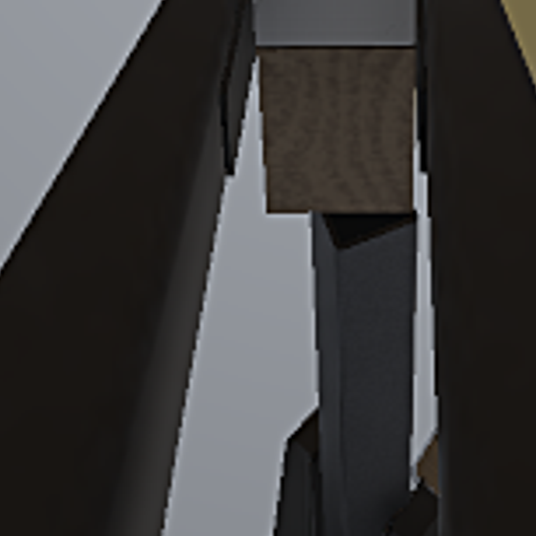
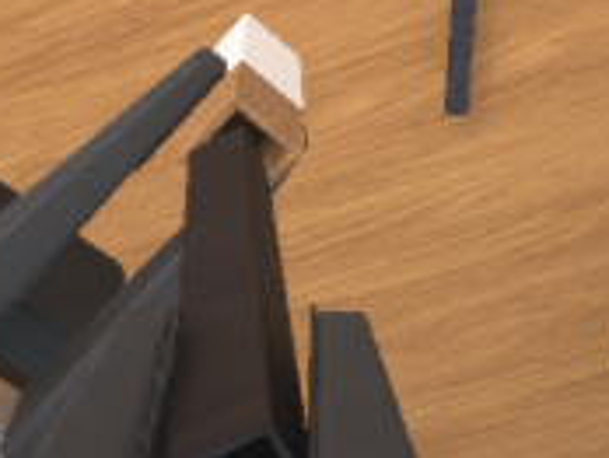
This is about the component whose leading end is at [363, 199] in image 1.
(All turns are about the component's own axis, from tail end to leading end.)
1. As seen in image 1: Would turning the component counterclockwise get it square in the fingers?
yes

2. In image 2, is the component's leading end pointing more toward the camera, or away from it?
away

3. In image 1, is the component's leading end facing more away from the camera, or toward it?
toward

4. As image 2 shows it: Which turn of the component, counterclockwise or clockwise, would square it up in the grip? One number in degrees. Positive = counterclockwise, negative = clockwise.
-26.8
